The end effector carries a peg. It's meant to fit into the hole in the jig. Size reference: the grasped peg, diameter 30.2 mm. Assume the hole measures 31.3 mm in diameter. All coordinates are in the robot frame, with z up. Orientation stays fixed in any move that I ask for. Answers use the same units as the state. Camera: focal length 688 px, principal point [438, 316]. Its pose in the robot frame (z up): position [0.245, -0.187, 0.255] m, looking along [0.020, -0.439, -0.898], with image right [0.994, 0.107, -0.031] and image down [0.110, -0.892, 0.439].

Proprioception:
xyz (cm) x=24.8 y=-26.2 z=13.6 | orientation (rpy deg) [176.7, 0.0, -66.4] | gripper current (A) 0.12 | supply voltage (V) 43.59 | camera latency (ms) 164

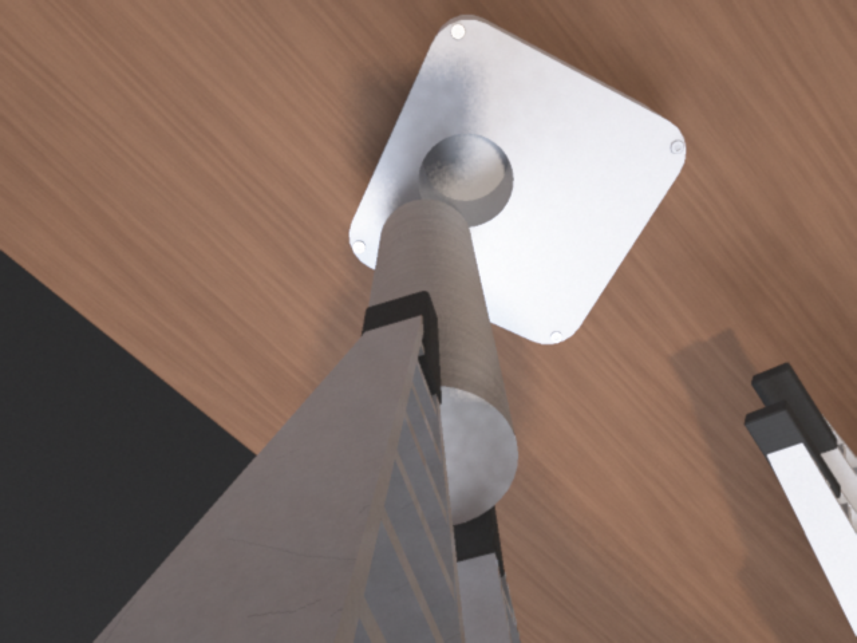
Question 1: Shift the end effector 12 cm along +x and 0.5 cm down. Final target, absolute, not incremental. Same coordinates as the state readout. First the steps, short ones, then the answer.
Now at x=24.8 y=-26.2 z=13.6
Move by x=12.0 y=0.0 z=-0.5
x: 24.8 + 12.0 = 36.8
y: -26.2 + 0.0 = -26.2
z: 13.6 - 0.5 = 13.1
=> x=36.8 y=-26.2 z=13.1
